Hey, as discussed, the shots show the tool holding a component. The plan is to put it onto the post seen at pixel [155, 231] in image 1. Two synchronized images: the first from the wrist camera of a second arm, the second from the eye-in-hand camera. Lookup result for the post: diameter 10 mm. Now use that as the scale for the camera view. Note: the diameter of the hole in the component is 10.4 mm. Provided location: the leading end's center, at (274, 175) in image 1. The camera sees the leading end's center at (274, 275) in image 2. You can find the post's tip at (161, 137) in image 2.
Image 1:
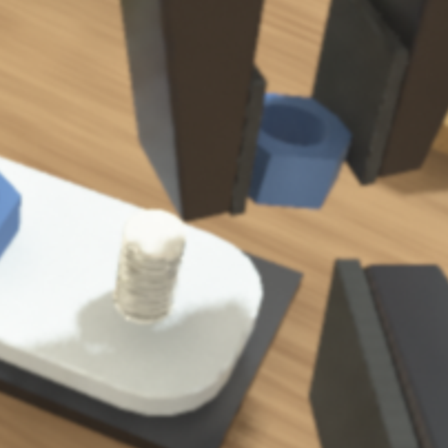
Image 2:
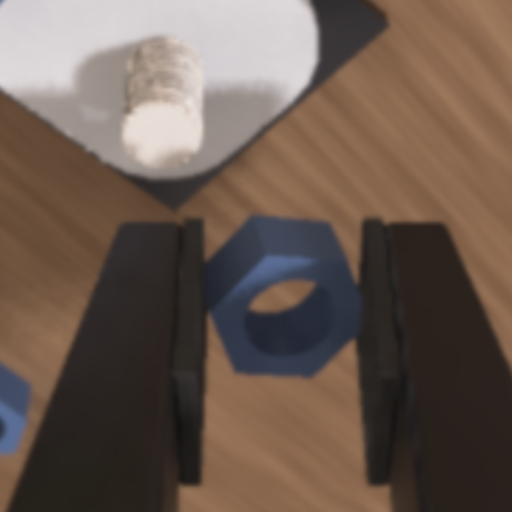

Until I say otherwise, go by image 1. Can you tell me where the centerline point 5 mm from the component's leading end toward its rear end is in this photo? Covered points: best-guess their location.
(284, 145)
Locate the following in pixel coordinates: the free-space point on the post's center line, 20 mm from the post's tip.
(170, 133)
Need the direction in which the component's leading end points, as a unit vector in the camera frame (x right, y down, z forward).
[-0.14, 0.78, 0.61]
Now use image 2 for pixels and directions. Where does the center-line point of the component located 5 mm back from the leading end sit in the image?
(283, 300)
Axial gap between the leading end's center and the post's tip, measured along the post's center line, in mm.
16.1 mm
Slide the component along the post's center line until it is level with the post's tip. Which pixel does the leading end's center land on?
(269, 189)
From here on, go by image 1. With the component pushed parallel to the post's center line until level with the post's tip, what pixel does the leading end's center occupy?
(257, 252)
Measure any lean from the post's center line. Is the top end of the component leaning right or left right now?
Right
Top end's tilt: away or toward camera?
away
